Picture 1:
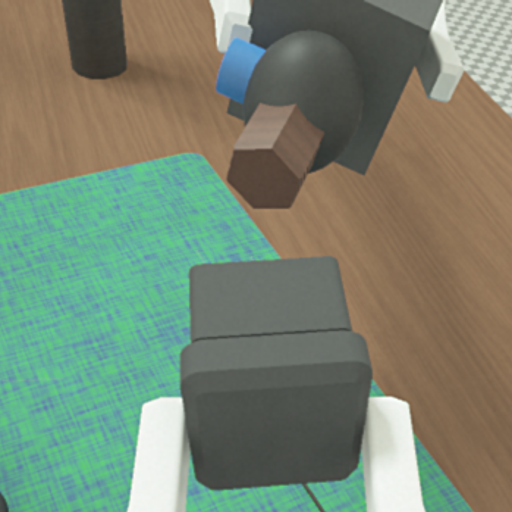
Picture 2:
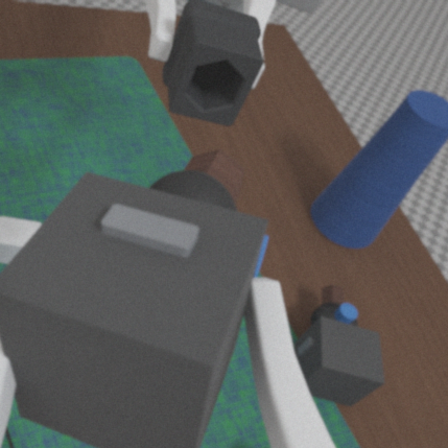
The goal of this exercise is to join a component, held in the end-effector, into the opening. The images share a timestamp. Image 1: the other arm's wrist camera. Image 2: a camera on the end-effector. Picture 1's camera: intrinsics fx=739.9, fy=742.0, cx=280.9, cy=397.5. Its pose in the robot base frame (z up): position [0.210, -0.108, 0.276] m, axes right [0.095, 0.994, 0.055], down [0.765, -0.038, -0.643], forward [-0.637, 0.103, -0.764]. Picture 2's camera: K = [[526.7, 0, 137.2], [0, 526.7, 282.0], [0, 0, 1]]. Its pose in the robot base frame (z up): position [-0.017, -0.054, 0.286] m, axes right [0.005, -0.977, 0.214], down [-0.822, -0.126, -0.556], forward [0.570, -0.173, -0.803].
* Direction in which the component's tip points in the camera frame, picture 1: [-0.32, 0.76, -0.56]
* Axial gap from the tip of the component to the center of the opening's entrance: 38.3 mm
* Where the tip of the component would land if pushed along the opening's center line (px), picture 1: (280, 323)
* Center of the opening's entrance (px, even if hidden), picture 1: (264, 317)
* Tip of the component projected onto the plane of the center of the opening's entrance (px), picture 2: (205, 90)
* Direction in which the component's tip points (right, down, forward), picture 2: [0.38, -0.66, 0.65]
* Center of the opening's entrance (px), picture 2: (214, 87)
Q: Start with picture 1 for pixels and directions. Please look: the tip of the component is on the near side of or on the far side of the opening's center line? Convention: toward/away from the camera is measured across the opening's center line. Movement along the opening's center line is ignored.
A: Far side
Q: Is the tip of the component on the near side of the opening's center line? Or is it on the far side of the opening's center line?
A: Far side
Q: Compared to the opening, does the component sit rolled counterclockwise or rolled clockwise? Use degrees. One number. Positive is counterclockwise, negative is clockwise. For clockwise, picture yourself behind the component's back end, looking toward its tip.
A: 15
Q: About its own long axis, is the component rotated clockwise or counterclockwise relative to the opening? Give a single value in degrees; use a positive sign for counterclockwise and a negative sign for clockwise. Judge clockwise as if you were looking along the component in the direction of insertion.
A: 15
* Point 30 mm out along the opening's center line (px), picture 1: (251, 200)
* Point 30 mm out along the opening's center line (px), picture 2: (224, 151)
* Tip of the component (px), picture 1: (261, 179)
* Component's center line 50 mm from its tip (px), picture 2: (147, 303)
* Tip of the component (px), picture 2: (216, 174)
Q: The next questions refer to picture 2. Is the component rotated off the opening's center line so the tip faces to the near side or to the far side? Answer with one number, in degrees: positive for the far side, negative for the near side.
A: 13
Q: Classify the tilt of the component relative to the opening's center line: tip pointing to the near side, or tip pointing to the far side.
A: Far side
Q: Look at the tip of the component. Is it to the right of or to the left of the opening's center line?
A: Left
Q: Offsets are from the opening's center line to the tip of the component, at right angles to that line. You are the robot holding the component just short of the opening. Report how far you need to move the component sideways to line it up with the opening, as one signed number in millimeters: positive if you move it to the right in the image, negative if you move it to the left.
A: +3.0 mm
